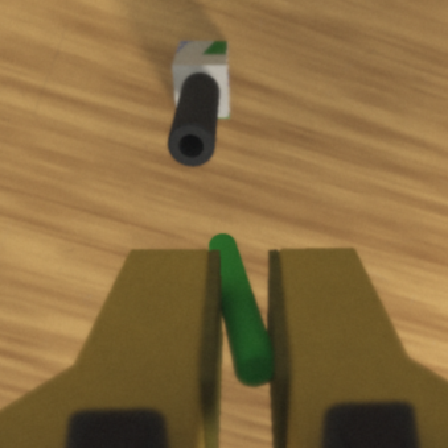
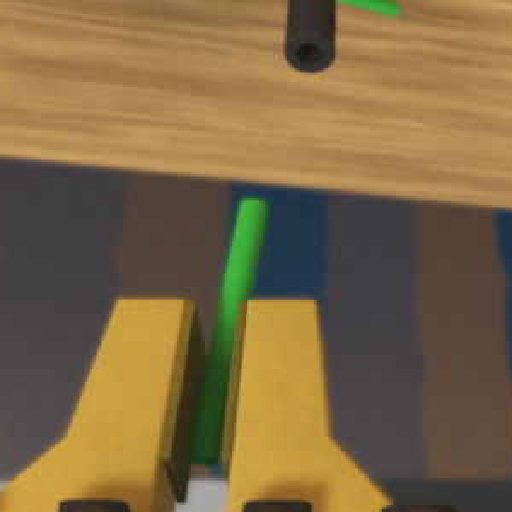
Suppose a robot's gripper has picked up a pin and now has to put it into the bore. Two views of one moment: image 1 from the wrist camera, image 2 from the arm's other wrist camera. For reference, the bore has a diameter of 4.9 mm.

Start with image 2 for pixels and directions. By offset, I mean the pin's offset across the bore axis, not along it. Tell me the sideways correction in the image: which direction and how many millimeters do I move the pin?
Right, 7.0 mm
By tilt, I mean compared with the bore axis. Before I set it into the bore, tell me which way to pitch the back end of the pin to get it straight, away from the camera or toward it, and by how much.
Toward the camera by 14.2°
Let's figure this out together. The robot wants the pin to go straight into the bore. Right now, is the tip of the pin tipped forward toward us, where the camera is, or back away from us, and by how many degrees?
Forward toward us, 14.2 degrees.
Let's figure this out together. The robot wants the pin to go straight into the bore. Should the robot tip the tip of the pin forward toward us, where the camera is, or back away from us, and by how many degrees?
Back away from us, 14.2 degrees.
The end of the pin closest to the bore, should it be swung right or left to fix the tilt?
It should be swung left.
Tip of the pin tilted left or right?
Right
